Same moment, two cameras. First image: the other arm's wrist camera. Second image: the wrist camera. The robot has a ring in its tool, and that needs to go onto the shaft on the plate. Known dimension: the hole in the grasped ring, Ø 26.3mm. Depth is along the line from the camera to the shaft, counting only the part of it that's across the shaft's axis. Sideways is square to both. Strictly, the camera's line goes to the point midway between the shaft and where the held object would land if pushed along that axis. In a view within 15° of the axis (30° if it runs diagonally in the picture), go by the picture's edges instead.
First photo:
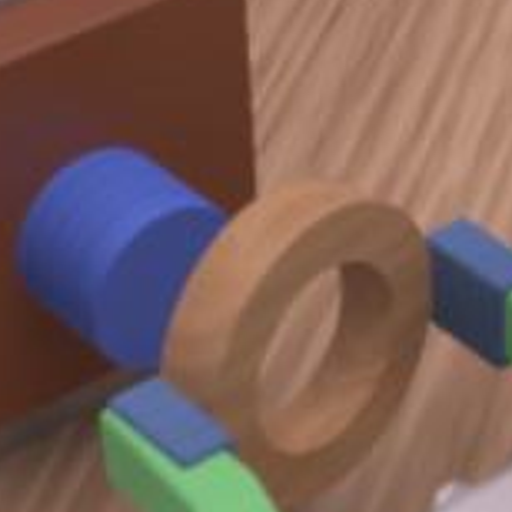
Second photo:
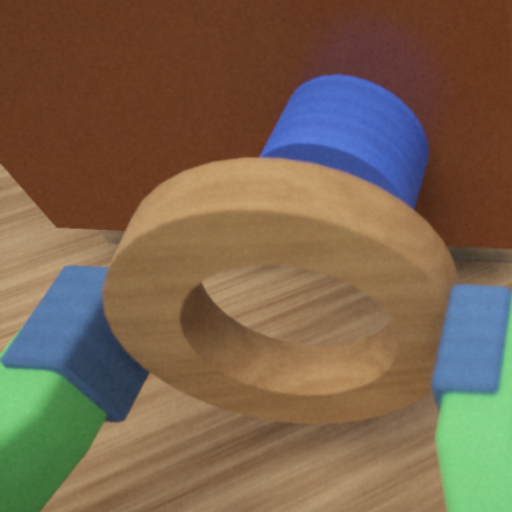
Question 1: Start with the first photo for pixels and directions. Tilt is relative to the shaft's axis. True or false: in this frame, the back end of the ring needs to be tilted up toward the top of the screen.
False
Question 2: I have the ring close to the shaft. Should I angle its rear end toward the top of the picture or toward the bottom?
Bottom
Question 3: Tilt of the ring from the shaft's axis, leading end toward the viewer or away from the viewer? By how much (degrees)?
Toward, 4°
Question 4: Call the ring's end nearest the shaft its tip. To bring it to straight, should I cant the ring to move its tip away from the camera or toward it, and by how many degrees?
Tip away from the camera, 4°
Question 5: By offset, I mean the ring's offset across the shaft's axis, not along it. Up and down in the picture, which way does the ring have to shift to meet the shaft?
Down
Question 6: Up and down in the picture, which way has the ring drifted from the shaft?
Up
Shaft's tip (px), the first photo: (170, 288)
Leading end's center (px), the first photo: (273, 331)
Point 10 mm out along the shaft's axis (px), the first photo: (217, 324)
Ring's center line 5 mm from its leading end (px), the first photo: (302, 345)
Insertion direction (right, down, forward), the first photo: [-0.70, -0.49, 0.51]
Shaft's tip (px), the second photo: (331, 207)
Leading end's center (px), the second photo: (304, 286)
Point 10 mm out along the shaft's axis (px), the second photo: (313, 253)
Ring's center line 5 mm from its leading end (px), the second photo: (299, 313)
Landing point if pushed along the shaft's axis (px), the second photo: (340, 193)
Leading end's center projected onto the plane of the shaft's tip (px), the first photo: (183, 263)
